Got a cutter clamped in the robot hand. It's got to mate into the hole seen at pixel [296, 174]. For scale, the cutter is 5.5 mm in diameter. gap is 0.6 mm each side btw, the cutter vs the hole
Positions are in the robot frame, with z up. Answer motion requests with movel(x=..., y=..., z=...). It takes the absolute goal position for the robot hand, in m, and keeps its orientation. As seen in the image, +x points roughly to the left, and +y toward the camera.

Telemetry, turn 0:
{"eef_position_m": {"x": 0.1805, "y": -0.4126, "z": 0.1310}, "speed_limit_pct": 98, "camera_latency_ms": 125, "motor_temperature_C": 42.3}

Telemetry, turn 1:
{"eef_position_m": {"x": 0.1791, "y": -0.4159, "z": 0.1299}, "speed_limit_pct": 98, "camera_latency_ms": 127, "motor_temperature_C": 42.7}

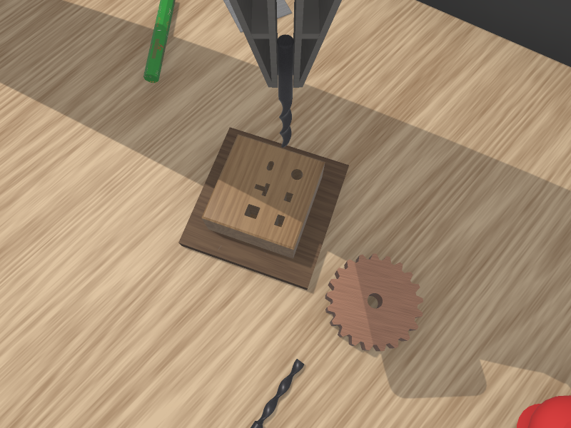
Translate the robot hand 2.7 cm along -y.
movel(x=0.1791, y=-0.4429, z=0.1299)
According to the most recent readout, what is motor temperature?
42.7 C
